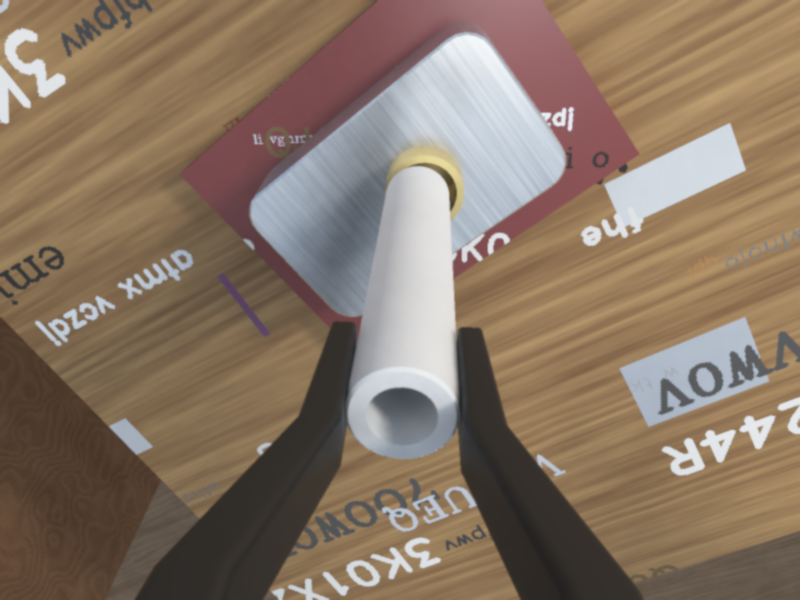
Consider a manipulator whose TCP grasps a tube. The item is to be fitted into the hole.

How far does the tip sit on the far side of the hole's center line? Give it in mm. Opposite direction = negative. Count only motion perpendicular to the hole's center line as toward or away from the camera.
0

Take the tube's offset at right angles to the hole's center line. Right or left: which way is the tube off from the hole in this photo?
It's off to the left.

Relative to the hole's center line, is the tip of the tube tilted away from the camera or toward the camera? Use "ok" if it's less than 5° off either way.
ok

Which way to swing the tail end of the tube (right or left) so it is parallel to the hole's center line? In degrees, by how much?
1° right

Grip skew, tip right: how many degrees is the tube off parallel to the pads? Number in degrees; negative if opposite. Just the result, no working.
1

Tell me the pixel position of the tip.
(417, 196)

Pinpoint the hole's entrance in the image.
(424, 194)

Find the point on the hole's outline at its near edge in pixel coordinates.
(425, 162)

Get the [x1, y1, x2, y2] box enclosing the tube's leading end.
[386, 166, 448, 226]

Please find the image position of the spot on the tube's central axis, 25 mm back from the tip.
(415, 226)

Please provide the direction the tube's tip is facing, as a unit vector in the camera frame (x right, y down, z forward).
[0.05, -0.48, 0.88]

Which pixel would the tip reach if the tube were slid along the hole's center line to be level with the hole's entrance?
(417, 195)

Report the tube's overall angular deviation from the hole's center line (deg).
1
